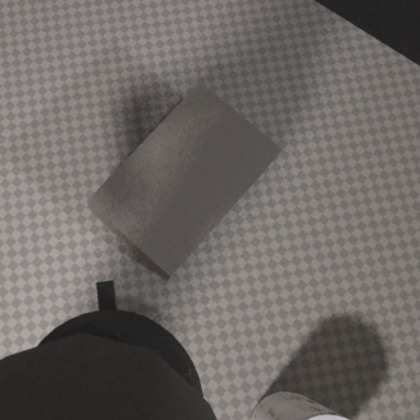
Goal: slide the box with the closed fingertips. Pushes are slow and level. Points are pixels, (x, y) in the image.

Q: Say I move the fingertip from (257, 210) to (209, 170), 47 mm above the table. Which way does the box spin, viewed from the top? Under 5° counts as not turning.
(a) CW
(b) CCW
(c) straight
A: b
